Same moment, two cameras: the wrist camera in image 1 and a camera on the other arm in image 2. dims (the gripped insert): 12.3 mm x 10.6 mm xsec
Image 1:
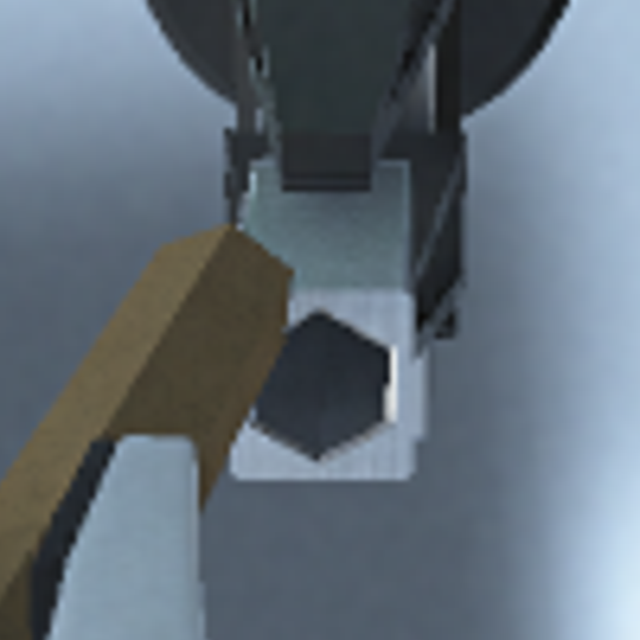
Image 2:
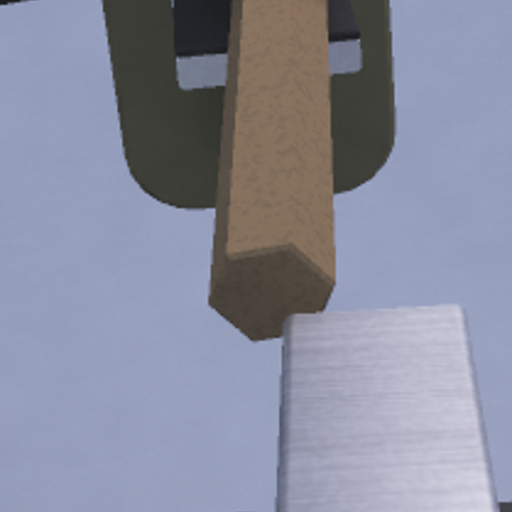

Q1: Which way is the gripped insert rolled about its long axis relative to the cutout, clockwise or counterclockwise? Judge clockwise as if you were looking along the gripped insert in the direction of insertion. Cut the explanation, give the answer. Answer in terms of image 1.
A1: Clockwise
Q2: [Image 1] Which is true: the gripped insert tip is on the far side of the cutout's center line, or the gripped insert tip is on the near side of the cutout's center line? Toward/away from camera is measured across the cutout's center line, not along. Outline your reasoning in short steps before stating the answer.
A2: Image 1: tip at (223, 292), cutout at (320, 386)
Image 2: tip at (271, 296), cutout at (378, 378)
Let g be the gap along the axis, d the offset away from image 1's camera, and s the offset to the right in image 1
s ≈ -8.7 mm
In image 1 it looks -6.8 mm out along the axis: 0.39 g + 0.92 d + 0.05 s = -6.8
In image 2 it looks 8.1 mm out along the axis: 0.55 g + 0.11 d - 0.83 s = 8.1
Solving: g = 3.3 mm, d = -8.3 mm
Answer: Near side
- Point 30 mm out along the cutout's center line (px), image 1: (306, 552)
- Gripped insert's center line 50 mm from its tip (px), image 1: (57, 580)
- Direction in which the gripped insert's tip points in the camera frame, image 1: [0.09, -0.33, 0.94]
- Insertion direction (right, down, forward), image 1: [-0.04, -0.34, 0.94]
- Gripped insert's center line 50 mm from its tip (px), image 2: (277, 41)
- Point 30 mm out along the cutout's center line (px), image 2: (368, 228)
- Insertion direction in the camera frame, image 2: [0.00, 0.45, -0.90]
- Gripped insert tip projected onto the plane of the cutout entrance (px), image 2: (270, 315)
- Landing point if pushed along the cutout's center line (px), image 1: (226, 277)
